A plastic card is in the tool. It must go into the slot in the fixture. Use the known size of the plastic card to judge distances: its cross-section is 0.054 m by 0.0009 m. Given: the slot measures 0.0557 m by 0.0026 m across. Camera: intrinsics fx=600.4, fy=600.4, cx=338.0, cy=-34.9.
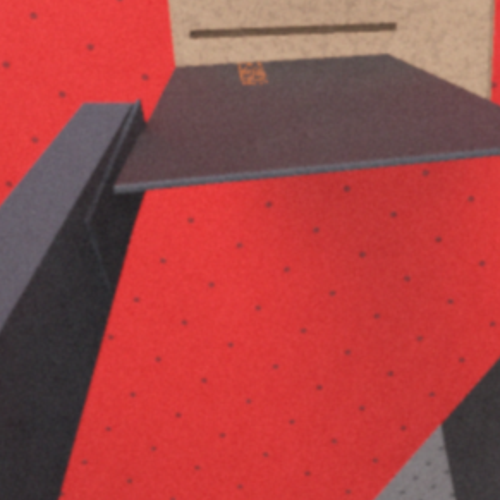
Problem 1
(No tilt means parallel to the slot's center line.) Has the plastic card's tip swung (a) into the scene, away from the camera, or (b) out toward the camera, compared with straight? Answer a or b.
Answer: a
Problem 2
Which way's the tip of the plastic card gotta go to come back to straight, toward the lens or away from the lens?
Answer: Toward
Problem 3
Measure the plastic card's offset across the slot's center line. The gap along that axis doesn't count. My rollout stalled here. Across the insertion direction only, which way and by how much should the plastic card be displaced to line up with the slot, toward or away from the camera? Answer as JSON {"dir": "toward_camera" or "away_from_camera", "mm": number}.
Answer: {"dir": "toward_camera", "mm": 4}
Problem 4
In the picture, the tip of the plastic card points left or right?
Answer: left
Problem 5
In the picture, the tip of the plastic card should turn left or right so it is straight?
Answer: right
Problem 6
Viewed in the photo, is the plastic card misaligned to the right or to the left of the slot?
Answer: Left
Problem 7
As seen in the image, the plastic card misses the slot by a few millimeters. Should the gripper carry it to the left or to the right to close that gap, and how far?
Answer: To the right, 1 mm
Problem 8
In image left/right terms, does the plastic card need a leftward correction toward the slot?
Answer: No
